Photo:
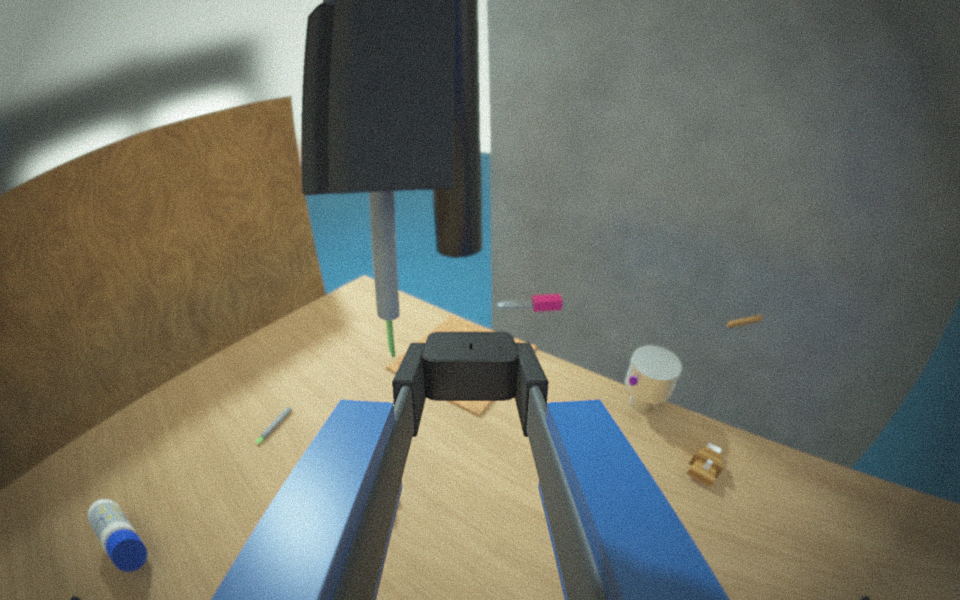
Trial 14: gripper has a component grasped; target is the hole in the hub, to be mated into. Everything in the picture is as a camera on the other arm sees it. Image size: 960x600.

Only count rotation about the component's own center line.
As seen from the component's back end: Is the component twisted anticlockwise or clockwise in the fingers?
Clockwise
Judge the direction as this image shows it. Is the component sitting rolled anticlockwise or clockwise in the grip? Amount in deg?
23 degrees clockwise
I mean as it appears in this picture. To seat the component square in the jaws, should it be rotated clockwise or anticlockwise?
Anticlockwise
